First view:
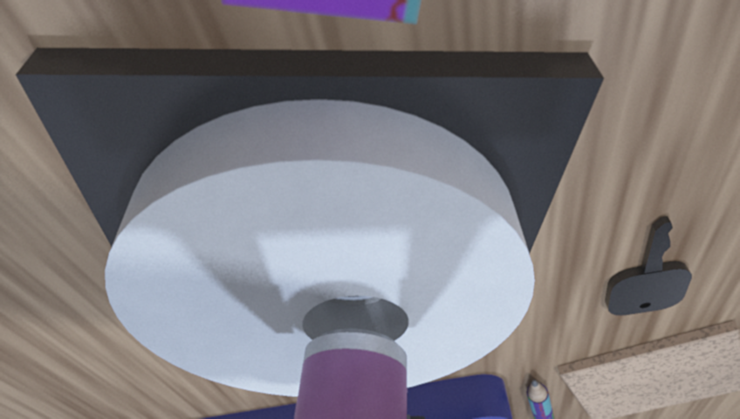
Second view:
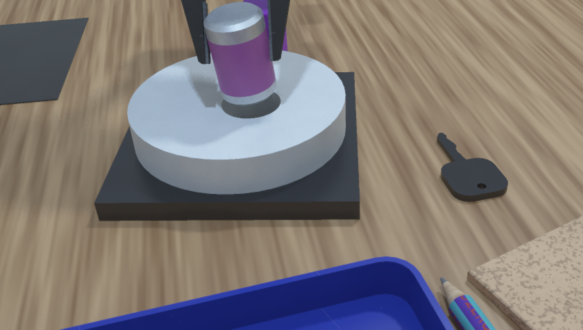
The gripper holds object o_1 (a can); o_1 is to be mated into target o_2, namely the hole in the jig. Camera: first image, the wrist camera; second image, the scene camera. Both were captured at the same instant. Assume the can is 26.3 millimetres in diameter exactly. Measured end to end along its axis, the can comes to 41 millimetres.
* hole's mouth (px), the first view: [355, 325]
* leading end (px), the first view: [356, 348]
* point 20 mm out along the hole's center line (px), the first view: [357, 399]
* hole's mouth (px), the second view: [251, 102]
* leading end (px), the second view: [249, 92]
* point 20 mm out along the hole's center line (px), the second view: [247, 65]
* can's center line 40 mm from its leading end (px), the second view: [232, 14]
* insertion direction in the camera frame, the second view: [0.05, 0.81, 0.58]
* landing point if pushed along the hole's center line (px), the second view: [251, 103]
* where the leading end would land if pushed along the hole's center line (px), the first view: [356, 327]
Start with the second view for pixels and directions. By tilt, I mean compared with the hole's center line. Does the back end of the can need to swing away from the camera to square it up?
Yes
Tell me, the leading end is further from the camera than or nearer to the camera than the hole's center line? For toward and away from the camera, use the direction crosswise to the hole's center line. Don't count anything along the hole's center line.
nearer
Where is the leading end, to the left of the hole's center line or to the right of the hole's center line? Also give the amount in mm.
left, 0.1 mm
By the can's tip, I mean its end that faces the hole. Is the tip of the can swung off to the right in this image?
Yes.
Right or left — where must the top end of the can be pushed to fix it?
It must be pushed to the right.
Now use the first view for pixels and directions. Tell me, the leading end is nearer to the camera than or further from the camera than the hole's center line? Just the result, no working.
further
